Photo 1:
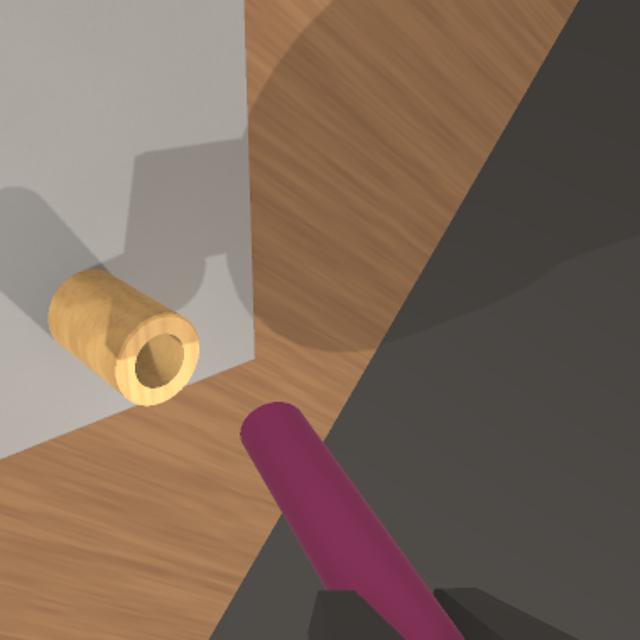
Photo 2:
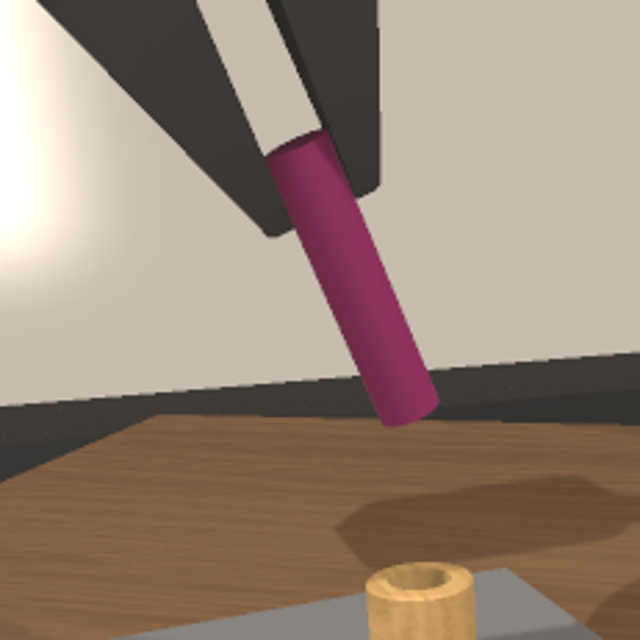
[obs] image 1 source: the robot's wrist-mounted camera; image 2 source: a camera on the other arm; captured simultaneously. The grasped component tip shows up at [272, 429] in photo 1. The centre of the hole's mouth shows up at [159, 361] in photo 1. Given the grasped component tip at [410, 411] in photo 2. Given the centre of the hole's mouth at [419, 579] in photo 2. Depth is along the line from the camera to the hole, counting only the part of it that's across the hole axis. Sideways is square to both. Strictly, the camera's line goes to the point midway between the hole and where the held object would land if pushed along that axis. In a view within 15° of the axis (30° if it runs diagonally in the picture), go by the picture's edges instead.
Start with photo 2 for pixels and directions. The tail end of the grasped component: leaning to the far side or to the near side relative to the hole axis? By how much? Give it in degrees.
near side, 9°
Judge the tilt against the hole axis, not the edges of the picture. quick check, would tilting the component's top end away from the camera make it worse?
no
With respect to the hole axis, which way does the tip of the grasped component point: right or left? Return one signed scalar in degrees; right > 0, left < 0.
19
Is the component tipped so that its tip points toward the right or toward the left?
Its tip points toward the right.
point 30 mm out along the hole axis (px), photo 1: [298, 457]
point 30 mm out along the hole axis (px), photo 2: [405, 375]
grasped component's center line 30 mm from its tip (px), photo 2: [322, 208]
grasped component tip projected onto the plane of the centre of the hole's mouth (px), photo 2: [421, 576]
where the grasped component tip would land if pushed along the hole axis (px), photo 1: [162, 355]
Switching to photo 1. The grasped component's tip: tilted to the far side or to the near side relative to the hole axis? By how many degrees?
far side, 13°
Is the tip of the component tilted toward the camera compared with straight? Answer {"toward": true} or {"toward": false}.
{"toward": false}
